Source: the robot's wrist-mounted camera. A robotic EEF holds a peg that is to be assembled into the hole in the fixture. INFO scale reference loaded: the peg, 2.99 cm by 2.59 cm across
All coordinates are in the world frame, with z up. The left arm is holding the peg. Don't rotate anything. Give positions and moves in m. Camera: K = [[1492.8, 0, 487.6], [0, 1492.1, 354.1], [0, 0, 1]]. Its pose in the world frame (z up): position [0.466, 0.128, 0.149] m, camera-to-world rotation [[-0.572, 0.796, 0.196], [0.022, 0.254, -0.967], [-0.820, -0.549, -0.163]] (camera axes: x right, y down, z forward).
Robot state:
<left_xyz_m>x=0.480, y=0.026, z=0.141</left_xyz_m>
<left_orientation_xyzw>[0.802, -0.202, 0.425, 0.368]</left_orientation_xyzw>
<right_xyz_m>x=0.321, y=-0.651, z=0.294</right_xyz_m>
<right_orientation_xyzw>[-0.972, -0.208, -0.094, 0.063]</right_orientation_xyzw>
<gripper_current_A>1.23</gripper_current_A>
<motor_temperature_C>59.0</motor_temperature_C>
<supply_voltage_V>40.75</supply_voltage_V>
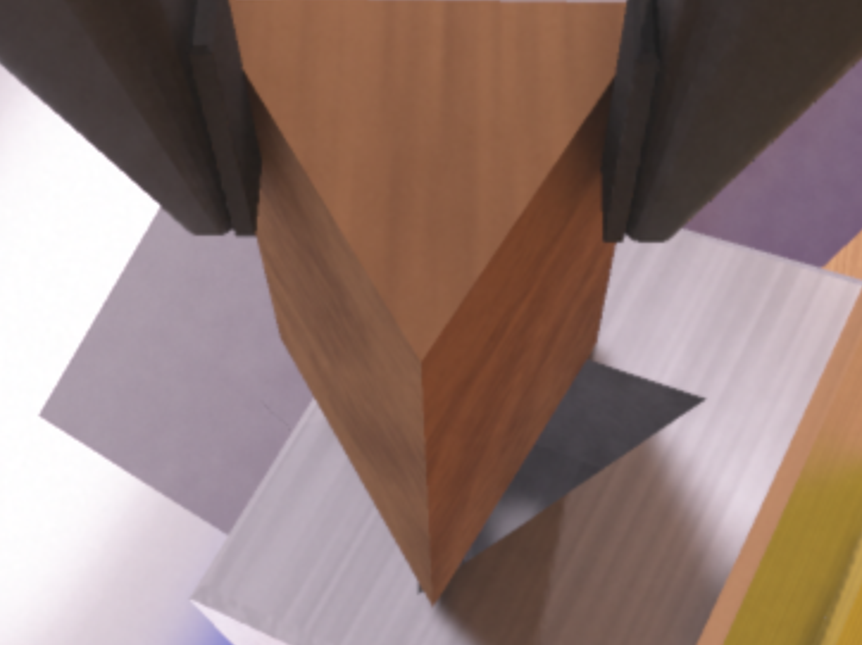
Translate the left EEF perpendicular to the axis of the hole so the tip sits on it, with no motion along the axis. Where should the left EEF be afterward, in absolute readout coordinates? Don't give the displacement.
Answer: x=0.475, y=0.027, z=0.137
